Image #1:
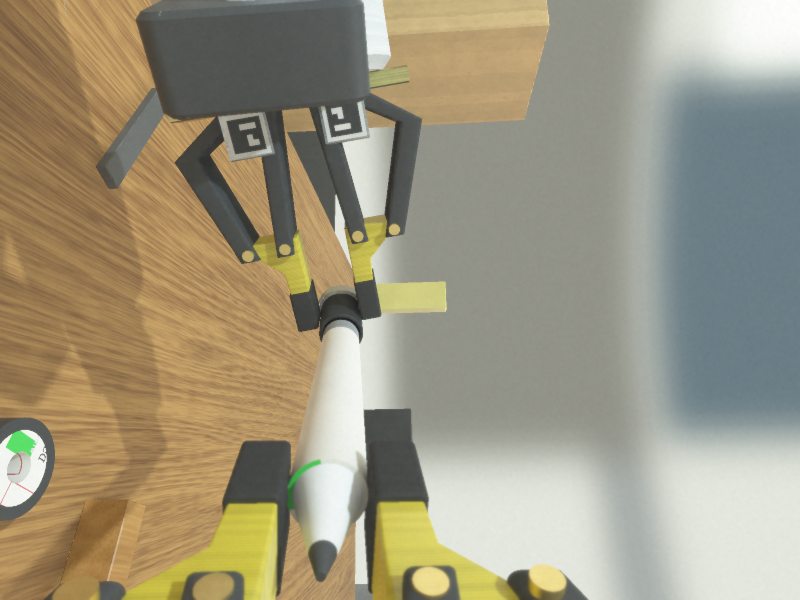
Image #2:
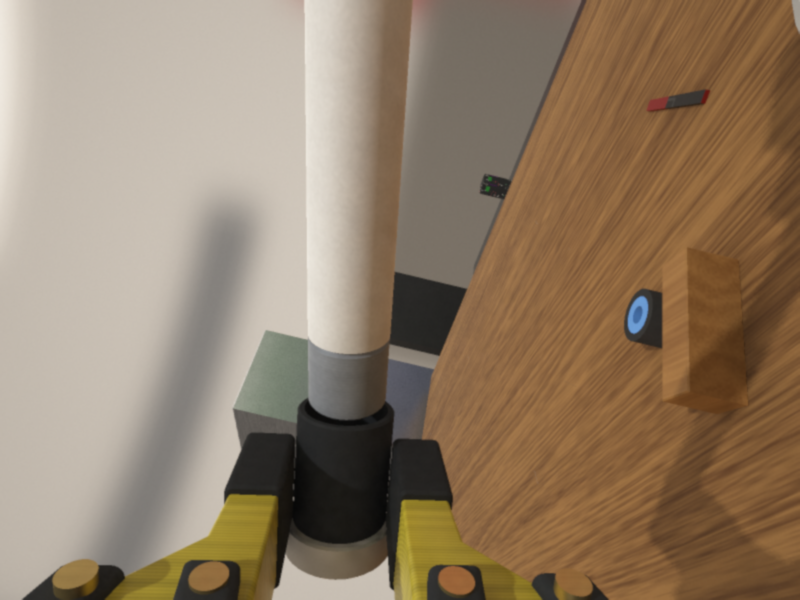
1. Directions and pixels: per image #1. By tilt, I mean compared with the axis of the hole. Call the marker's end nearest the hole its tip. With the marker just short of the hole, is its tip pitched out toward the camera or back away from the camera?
Back away from the camera

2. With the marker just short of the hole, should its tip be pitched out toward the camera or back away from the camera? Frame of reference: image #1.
Out toward the camera
